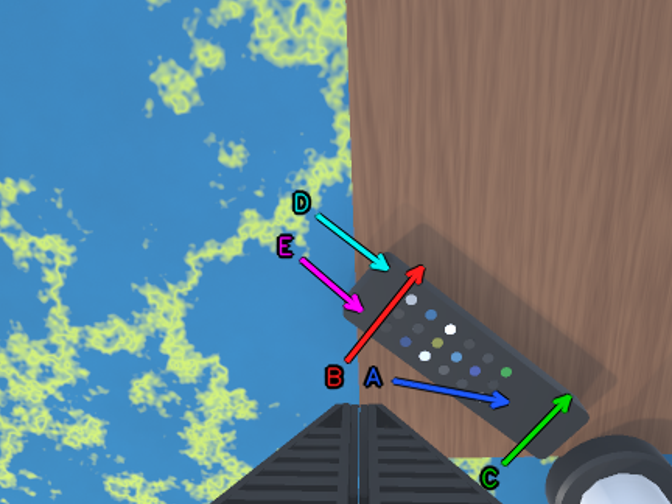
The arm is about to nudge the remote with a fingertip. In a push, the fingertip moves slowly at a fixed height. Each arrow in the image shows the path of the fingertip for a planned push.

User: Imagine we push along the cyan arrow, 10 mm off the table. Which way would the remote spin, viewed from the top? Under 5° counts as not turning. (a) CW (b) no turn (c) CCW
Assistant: b
